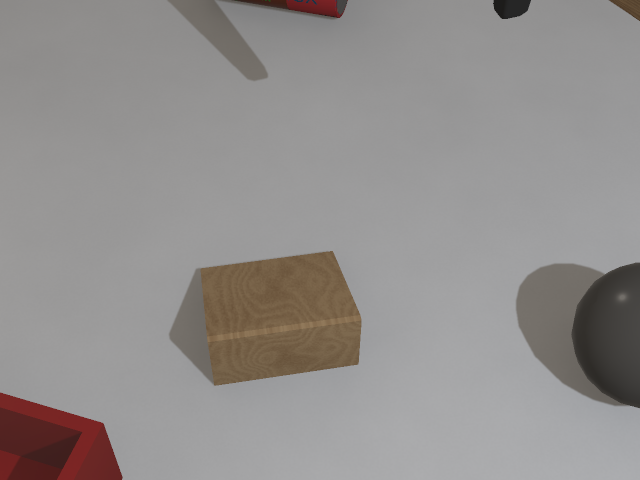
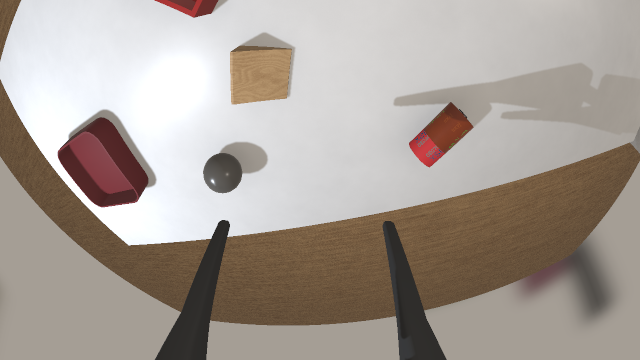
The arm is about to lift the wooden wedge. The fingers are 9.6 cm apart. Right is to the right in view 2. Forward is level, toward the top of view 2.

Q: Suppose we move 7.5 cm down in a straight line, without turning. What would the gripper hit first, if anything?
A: Nothing
